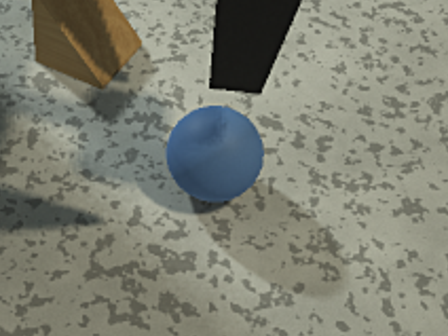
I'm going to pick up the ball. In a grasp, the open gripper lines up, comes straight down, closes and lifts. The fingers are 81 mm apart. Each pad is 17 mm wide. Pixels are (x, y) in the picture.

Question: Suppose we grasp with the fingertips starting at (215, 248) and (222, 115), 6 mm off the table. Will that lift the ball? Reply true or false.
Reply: true
